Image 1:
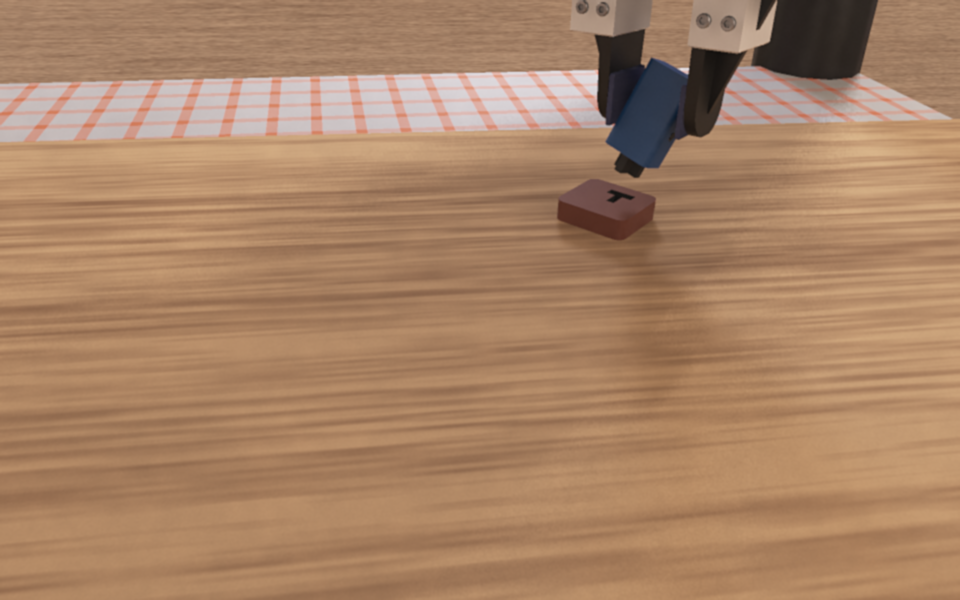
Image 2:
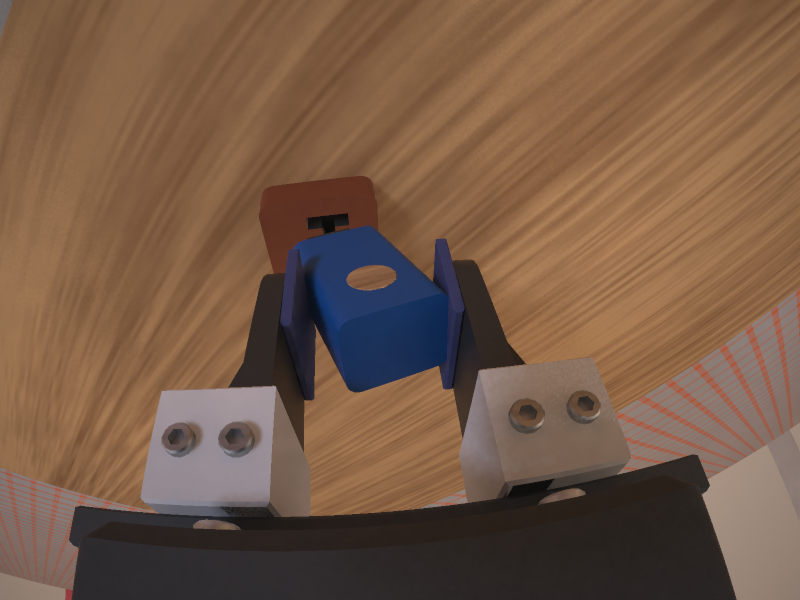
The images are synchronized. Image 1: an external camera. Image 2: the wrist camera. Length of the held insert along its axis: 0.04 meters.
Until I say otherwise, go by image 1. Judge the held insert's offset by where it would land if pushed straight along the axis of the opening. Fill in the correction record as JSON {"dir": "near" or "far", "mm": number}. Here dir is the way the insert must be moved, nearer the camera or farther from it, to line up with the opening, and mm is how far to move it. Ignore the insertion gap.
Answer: {"dir": "near", "mm": 2}

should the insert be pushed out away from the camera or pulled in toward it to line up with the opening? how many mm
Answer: pulled in toward the camera, 2 mm

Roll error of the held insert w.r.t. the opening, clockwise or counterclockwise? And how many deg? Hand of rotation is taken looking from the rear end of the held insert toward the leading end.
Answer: 1.4° clockwise

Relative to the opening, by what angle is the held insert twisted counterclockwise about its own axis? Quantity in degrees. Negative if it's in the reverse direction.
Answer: -1.4

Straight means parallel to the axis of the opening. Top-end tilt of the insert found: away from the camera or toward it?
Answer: The top end is tilted 9.0° away from the camera.

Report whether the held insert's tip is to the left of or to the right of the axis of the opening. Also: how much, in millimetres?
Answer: 1 mm right

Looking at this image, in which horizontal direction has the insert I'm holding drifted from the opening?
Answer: To the right.
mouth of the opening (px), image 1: (616, 197)
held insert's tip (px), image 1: (622, 171)
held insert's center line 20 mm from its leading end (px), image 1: (650, 123)
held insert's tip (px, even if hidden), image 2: (330, 252)
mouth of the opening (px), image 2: (329, 231)
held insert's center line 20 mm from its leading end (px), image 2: (358, 289)
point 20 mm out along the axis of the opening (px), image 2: (333, 289)
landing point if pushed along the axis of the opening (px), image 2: (328, 225)
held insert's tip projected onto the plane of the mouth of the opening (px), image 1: (619, 195)
